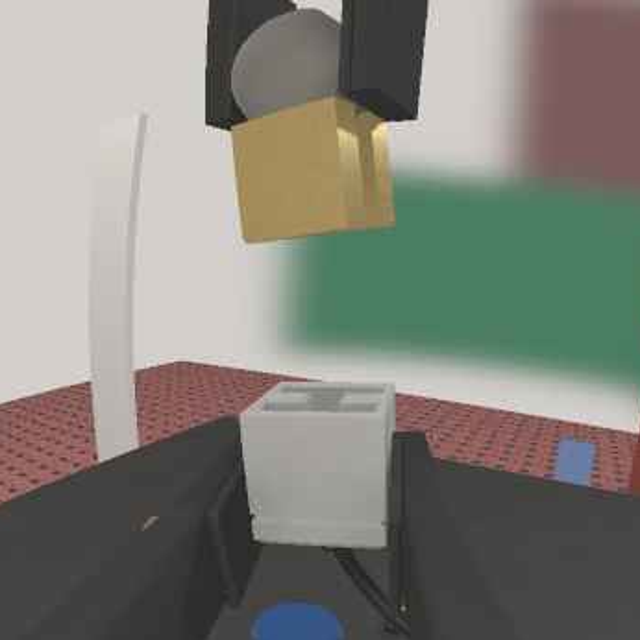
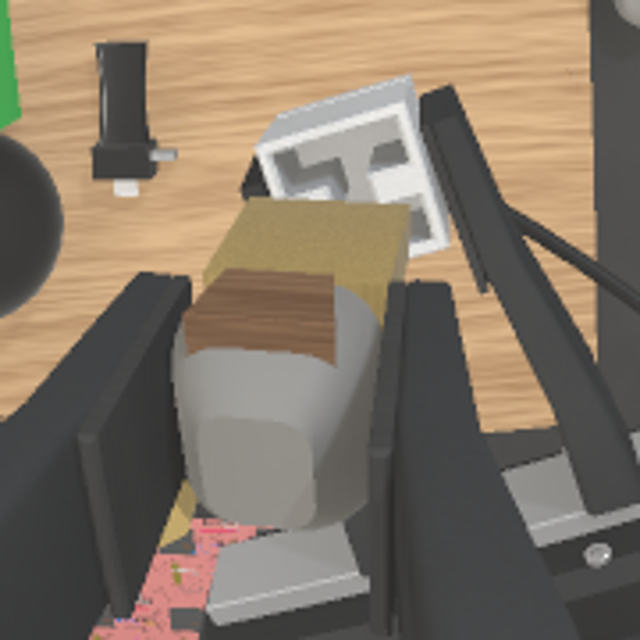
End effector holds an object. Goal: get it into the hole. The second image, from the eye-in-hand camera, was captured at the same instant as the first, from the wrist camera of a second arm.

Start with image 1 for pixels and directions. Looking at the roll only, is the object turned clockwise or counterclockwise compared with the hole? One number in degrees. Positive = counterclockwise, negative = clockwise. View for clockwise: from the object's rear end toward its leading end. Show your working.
Across its leading end, its midline runs from [278, 240] to [371, 227]
Matched to the hole, that would run from [271, 241] to [375, 227]
So it's rolled about 18° clockwise
=> -18
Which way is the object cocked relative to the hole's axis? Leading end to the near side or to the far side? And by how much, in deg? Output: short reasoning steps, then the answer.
Leading end at [322, 233]
30 mm back along its center line: [306, 65]
If it were straight, that would be at [327, 67]
The difference has a component of 3.6 px to the near side
At about 2.19 px/mm, that's 3.6 / 2.19 = 1.6 mm
Its rear end leans asin(1.6 / 30) = 3° that way, so its leading end points to the far side
=> far side, 3°
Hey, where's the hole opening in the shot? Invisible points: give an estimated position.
[324, 395]
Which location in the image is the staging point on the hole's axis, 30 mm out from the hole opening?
[322, 220]
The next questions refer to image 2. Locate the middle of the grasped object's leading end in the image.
[332, 269]
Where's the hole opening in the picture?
[352, 198]
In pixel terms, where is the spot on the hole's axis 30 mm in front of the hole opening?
[329, 276]
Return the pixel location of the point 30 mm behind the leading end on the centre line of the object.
[276, 419]
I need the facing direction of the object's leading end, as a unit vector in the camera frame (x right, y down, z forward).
[0.07, -0.48, 0.87]
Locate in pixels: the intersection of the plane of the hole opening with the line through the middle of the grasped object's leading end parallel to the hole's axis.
[352, 198]
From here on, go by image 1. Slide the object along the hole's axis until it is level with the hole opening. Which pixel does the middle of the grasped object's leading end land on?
[324, 395]
